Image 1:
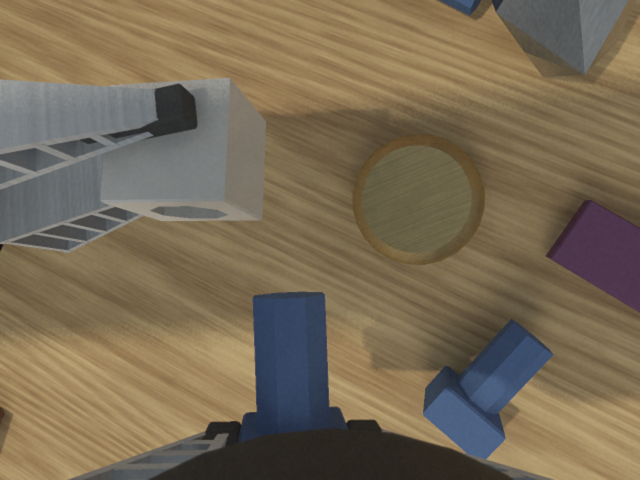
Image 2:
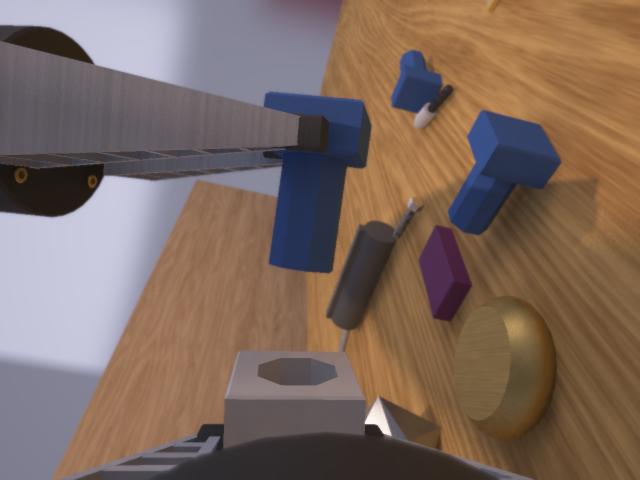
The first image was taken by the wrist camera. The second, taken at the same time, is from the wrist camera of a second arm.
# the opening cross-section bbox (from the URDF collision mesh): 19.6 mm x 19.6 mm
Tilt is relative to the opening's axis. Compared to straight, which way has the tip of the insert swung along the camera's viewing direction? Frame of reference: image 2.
Toward the camera
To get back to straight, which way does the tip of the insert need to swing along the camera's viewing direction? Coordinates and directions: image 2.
Away from the camera
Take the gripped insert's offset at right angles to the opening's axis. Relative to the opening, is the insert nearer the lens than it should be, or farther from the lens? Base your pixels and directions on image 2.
Farther
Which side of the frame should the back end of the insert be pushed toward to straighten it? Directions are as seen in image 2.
Left
